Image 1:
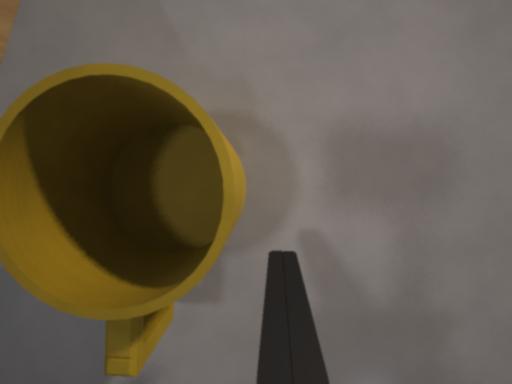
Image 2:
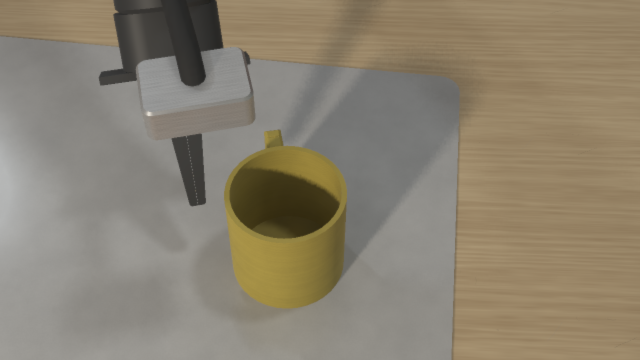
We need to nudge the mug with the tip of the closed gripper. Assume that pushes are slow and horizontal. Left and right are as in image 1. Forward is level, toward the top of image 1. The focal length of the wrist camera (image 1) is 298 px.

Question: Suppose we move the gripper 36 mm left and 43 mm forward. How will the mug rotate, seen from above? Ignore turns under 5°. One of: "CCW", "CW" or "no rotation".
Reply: CCW

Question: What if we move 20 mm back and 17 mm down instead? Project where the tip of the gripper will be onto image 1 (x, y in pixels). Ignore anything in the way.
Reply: (279, 286)

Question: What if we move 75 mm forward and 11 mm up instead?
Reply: (284, 63)
